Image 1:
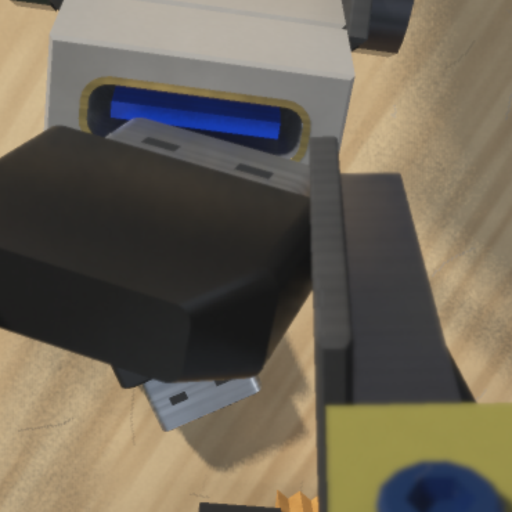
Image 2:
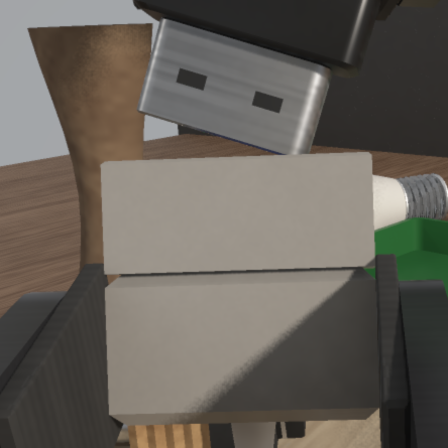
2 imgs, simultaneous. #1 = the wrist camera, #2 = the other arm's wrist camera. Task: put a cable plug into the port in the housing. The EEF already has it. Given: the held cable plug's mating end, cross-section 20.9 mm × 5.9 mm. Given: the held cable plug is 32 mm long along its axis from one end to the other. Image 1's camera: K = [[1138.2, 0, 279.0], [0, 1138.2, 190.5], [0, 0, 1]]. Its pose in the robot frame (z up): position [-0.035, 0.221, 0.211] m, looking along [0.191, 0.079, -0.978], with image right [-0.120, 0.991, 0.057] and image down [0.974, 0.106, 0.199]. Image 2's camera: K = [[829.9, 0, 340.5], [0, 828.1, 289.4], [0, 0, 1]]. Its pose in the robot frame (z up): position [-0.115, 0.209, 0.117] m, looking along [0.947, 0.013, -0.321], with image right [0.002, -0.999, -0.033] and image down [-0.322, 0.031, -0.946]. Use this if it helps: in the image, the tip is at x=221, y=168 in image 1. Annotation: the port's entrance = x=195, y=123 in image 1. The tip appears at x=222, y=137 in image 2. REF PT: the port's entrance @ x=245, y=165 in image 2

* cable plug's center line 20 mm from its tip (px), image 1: x=139, y=245
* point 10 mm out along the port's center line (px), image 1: x=189, y=172
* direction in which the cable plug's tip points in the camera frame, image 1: [0.28, -0.33, 0.90]
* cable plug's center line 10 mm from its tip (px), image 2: x=245, y=55
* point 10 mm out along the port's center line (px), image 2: x=242, y=79
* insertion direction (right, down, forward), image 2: [0.03, 1.00, 0.01]
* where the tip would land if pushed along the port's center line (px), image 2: x=223, y=169
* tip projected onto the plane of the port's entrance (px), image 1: x=222, y=150
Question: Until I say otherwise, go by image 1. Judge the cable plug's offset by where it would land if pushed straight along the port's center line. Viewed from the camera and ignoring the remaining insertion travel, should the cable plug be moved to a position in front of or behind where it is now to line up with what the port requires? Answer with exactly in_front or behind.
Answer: in_front
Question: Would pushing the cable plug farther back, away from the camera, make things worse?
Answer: Yes
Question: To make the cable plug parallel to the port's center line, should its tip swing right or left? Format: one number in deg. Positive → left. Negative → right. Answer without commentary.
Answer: 18
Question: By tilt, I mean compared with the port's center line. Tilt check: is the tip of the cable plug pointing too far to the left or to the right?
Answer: right
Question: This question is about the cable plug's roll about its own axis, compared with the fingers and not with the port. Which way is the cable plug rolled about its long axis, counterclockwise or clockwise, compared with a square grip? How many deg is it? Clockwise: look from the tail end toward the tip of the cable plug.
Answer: 13° clockwise
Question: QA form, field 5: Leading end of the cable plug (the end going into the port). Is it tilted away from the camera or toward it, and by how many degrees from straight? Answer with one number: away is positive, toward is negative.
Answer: 7°
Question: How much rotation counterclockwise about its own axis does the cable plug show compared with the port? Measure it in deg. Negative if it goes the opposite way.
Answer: -1
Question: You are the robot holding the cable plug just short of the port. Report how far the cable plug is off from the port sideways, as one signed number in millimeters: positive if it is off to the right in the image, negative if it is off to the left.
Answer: +2.9 mm
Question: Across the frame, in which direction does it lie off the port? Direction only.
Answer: right
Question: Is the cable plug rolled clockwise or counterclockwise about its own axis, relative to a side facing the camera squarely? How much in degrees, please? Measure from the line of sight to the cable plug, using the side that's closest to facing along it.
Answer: 33° counterclockwise
